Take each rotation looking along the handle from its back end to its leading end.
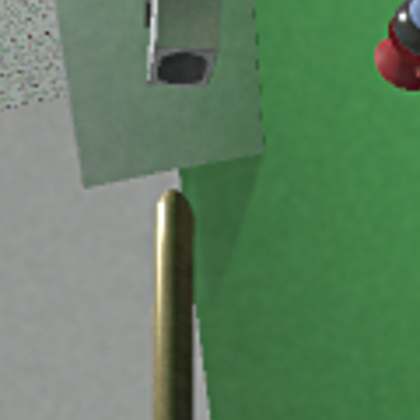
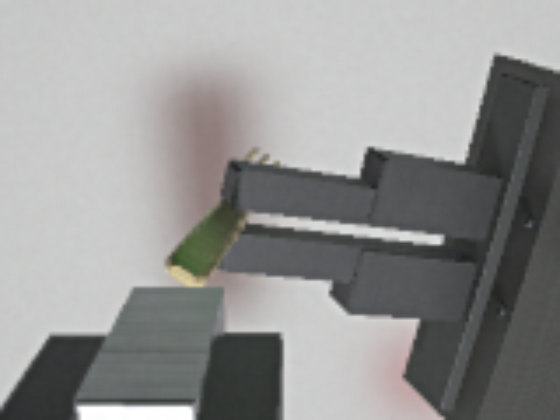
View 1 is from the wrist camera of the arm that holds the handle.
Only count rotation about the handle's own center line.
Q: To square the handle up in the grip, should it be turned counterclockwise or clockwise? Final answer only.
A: clockwise
